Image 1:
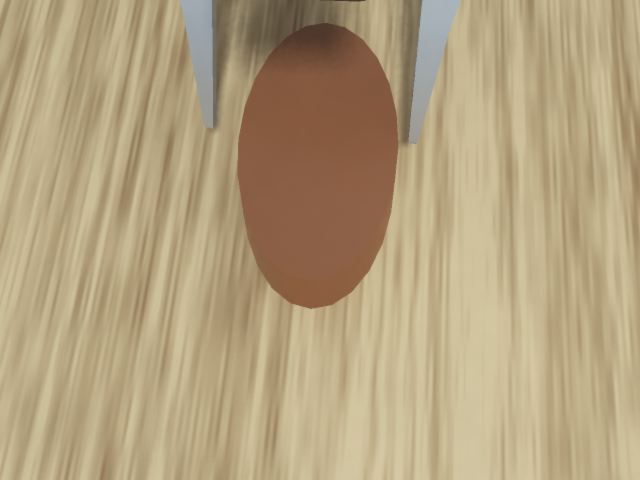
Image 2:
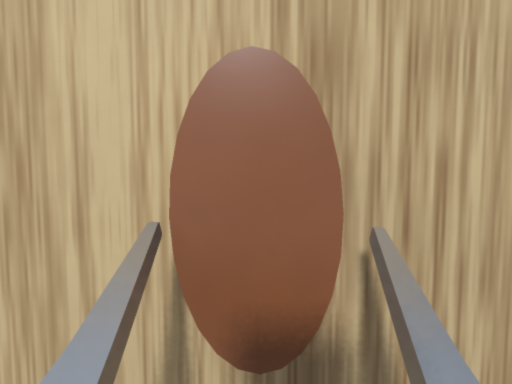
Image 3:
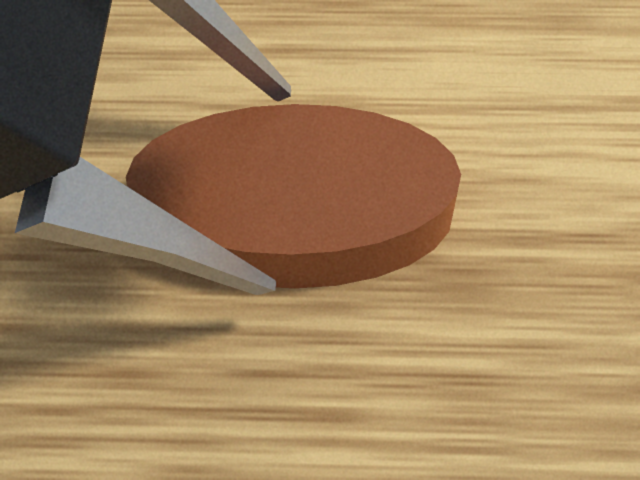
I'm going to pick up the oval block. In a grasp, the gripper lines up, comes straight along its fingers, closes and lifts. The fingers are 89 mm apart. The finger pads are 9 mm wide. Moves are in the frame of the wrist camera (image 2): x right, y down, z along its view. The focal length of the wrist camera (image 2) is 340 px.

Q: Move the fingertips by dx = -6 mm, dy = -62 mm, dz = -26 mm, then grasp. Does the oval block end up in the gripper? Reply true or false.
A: false

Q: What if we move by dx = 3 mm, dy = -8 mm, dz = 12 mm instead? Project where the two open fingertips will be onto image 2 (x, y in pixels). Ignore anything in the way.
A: [175, 207] and [369, 211]

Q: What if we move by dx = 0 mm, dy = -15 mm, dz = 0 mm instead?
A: [160, 192] and [371, 196]
